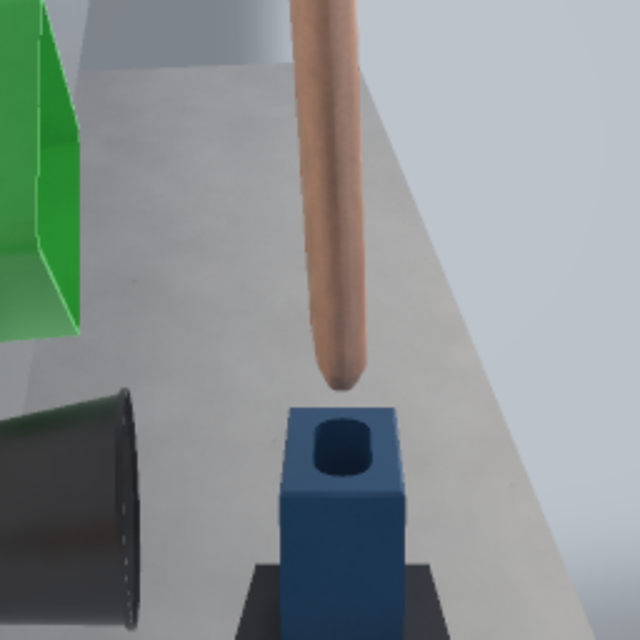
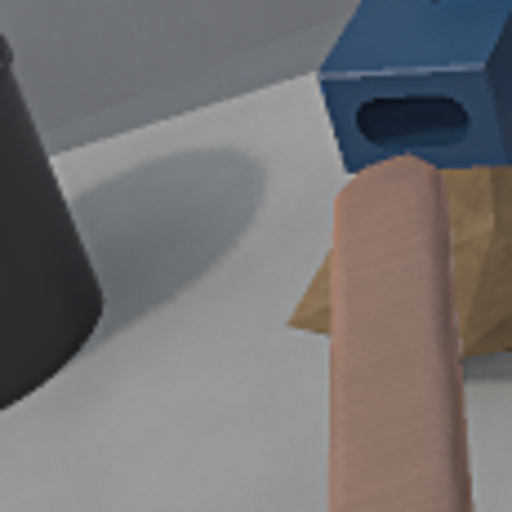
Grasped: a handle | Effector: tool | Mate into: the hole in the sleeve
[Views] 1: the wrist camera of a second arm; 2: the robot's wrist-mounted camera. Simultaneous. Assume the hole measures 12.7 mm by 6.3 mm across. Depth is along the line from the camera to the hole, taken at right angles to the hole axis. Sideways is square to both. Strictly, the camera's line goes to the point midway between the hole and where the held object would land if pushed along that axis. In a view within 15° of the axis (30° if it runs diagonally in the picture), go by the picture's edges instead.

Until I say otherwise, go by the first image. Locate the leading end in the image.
(339, 368)
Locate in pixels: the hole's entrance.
(342, 445)
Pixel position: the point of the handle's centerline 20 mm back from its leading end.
(332, 211)
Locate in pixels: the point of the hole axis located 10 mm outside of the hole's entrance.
(342, 359)
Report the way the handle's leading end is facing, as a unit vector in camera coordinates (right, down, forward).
[0.03, 0.87, 0.49]
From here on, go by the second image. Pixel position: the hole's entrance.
(412, 122)
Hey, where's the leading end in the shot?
(389, 173)
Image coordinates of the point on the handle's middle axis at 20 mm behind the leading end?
(393, 297)
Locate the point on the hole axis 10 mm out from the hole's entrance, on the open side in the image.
(385, 176)
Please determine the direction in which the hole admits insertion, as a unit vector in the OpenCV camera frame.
[0.28, -0.46, 0.84]
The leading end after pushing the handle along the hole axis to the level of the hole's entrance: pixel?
(413, 124)
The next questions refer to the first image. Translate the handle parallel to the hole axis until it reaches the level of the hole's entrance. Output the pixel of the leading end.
(339, 445)
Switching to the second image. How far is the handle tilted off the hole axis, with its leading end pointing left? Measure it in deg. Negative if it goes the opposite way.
16
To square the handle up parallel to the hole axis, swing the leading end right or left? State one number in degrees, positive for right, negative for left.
16
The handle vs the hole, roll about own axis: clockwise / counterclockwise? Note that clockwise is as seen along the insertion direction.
counterclockwise
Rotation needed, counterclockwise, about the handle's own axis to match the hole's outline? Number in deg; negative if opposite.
-7
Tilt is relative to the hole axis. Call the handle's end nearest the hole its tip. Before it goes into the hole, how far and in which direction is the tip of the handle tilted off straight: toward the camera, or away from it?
9° away from the camera
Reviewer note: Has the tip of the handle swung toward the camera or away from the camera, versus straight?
The tip has swung 9° away from the camera.
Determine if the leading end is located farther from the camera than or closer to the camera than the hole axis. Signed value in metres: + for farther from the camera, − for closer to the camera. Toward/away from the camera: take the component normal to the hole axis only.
0.0002
